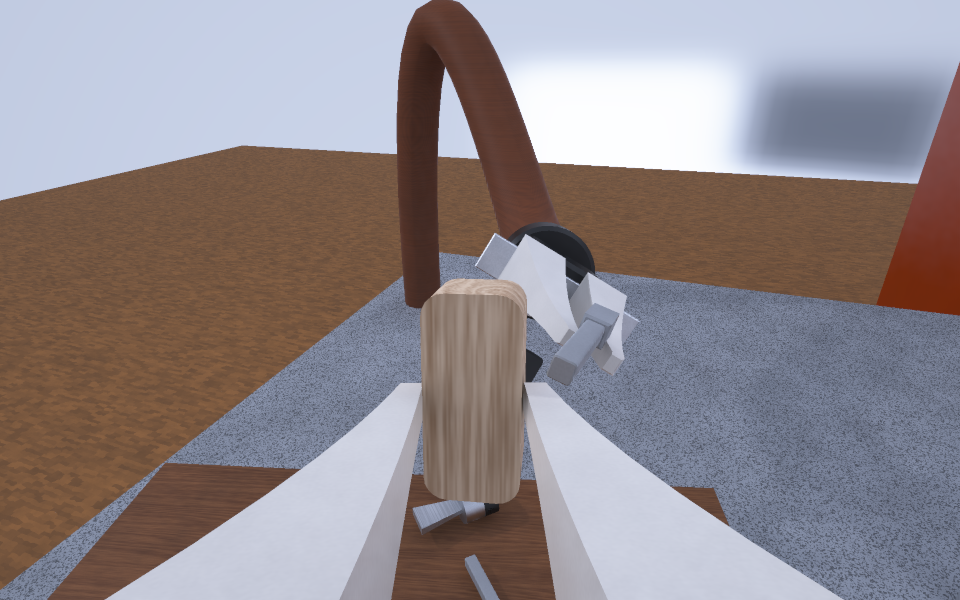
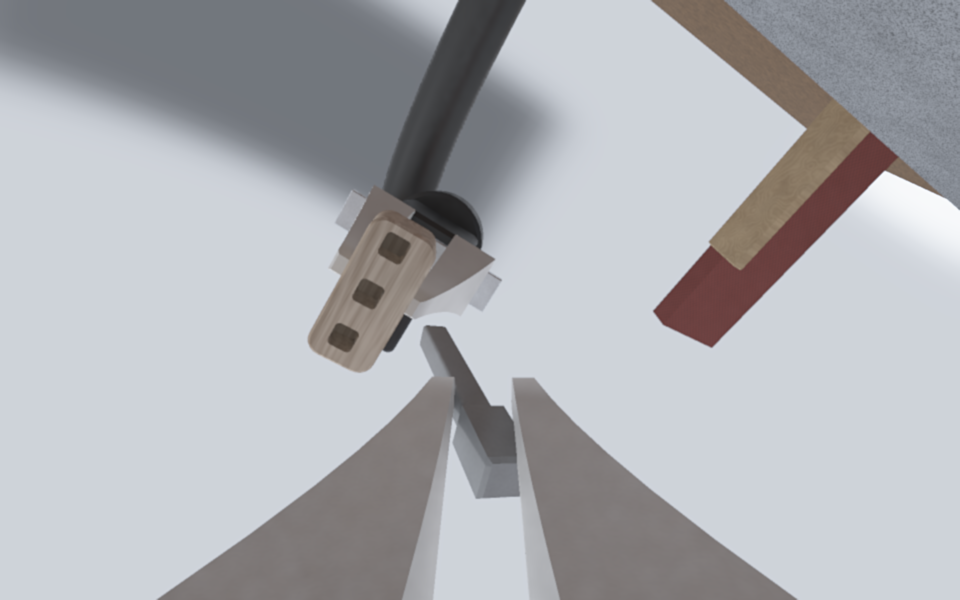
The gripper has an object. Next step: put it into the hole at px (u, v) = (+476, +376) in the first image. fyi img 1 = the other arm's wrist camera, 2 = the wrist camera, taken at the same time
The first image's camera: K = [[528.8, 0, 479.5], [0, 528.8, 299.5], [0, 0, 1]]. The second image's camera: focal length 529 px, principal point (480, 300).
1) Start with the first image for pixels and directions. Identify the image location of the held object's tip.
(561, 370)

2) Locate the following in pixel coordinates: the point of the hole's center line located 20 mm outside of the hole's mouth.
(485, 354)

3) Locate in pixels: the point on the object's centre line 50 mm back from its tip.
(593, 330)

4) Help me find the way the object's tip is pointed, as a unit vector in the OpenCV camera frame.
[-0.39, 0.20, -0.90]

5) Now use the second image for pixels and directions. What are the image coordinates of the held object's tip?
(432, 335)

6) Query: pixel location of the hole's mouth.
(368, 294)

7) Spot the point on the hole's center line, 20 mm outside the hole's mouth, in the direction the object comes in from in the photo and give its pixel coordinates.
(360, 311)

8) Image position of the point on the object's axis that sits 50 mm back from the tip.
(480, 428)

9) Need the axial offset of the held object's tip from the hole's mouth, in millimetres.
12.5 mm

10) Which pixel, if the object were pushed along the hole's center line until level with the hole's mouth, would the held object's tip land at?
(432, 323)

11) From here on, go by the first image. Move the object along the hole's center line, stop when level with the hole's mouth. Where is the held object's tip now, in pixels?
(562, 386)

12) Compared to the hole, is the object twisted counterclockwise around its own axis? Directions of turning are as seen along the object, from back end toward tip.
yes

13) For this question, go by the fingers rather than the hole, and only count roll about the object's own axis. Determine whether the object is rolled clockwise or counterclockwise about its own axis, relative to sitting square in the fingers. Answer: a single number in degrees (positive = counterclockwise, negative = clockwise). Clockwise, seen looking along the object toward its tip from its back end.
-13.6

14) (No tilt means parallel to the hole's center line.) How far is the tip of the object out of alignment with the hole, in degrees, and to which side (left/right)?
15.5 degrees, left

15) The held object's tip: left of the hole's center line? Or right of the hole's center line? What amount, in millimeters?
right, 24.3 mm

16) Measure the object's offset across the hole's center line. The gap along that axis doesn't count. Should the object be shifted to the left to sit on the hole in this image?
Yes

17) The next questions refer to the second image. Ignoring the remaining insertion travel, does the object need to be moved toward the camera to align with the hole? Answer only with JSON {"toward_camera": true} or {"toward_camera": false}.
{"toward_camera": true}

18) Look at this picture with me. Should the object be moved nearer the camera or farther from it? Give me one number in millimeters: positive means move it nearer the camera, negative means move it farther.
+5.9 mm
